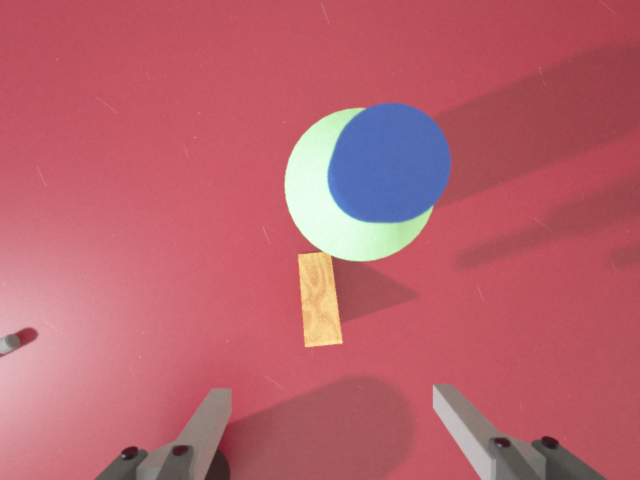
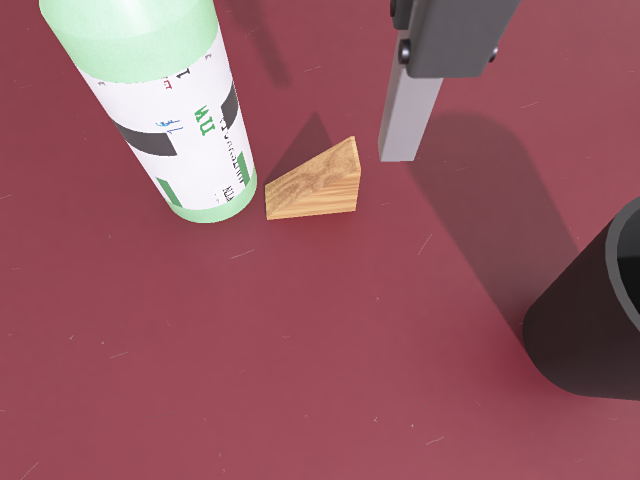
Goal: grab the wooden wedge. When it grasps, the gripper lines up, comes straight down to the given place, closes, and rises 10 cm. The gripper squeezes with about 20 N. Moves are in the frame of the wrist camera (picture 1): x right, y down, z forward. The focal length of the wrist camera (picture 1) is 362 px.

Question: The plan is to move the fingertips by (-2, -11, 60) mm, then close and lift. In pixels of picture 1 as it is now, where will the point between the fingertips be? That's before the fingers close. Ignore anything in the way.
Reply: (326, 335)

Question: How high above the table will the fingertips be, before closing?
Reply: 34 mm

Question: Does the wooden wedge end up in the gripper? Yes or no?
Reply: Yes

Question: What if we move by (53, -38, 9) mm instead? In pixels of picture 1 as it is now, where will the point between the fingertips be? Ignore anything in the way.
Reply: (447, 306)

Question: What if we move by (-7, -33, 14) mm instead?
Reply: (317, 315)

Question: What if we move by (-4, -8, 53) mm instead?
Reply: (323, 344)

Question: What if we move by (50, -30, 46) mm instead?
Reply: (418, 308)

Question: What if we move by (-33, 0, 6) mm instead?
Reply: (260, 392)

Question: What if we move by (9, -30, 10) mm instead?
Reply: (350, 324)

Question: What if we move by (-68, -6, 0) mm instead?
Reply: (177, 385)

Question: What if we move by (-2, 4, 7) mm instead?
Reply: (327, 401)
